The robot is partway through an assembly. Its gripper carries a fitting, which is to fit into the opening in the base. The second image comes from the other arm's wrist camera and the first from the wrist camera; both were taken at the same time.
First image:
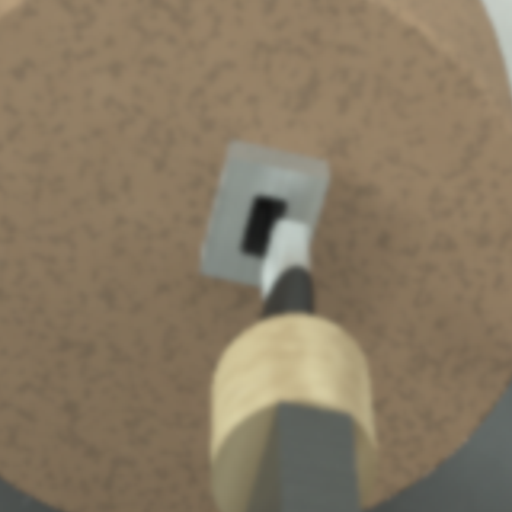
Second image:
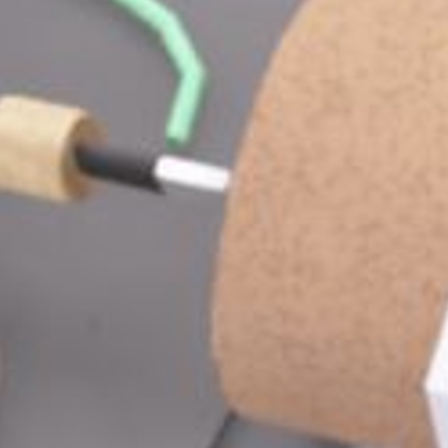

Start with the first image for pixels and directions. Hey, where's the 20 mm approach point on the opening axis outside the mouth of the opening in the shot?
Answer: [262, 323]

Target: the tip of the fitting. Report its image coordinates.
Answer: [285, 249]

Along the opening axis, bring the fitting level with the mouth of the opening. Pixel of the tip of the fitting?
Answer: [285, 231]

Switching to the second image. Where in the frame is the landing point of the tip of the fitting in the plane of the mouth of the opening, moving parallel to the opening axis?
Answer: [254, 196]

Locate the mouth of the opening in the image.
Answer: [259, 184]

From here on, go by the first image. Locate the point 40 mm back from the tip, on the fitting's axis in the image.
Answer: [294, 477]

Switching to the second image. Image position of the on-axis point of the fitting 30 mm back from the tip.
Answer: [60, 153]

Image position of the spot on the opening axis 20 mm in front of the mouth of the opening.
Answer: [145, 156]

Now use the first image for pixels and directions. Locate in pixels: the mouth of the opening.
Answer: [263, 227]

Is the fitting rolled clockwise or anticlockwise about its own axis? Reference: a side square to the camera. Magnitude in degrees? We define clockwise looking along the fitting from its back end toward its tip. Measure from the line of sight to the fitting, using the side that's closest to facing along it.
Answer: clockwise, 15.6°

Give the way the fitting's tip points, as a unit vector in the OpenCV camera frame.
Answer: [-0.03, -0.56, 0.83]

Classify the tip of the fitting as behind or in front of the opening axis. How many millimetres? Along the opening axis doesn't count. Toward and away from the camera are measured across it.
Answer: behind, 0.5 mm

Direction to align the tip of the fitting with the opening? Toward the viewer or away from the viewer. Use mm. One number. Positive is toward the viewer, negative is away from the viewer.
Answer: 0.5

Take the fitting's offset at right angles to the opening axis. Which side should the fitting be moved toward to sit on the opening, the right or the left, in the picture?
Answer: left

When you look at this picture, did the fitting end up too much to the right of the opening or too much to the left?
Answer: right

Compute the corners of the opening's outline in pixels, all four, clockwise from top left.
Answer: [255, 193], [288, 201], [271, 259], [239, 252]

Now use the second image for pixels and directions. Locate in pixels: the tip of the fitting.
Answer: [231, 190]

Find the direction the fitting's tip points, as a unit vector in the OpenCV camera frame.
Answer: [0.97, 0.21, -0.09]

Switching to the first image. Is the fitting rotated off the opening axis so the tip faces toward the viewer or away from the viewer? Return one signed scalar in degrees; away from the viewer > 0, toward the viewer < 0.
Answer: -1.4

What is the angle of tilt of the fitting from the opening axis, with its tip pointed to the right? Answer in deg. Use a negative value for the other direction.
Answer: -1.0
